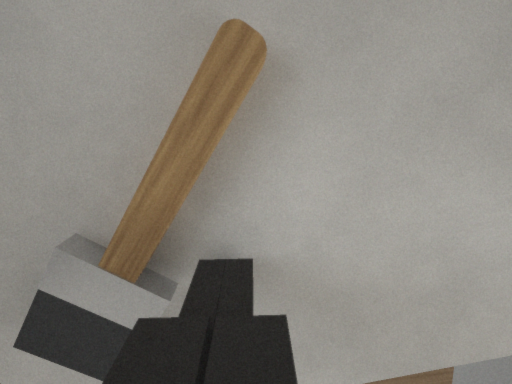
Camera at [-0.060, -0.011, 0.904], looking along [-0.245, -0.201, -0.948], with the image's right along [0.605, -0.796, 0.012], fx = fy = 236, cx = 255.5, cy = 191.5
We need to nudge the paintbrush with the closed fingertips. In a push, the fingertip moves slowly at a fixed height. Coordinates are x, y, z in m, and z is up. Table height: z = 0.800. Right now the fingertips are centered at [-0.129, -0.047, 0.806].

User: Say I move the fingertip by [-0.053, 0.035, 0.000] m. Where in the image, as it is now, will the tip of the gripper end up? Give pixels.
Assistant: [114, 308]

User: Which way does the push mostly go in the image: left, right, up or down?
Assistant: left

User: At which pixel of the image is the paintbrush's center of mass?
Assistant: [122, 267]

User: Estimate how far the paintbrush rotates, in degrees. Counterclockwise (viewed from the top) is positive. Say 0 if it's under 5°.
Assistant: -21
